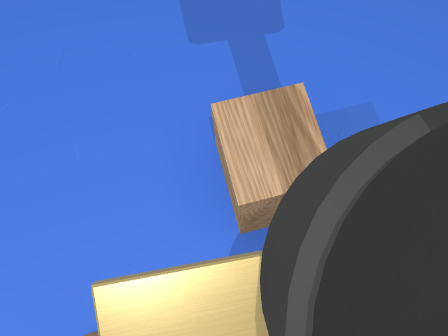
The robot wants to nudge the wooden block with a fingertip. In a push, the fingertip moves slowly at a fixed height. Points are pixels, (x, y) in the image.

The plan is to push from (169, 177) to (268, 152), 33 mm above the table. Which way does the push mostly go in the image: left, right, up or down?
right

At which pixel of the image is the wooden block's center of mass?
(270, 159)

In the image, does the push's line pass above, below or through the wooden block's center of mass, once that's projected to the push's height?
Through it

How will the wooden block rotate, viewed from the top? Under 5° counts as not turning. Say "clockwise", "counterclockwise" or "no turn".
no turn
